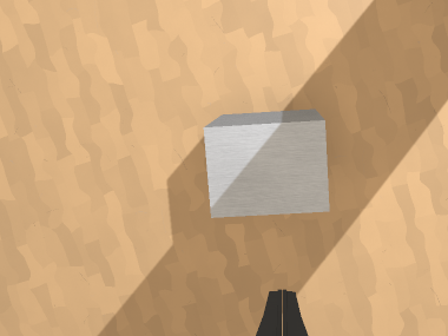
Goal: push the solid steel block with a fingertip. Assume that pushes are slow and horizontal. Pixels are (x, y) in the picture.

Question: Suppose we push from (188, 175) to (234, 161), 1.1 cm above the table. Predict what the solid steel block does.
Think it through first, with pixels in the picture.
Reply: In the picture, it goes mostly right.
The center of mass is at (269, 157). Projected to the push's height, it's at (270, 150).
The push's line passes through the center of mass.
Pushing right, through the center of mass, slides it with almost no turn.
Answer: It slides along with almost no turn.
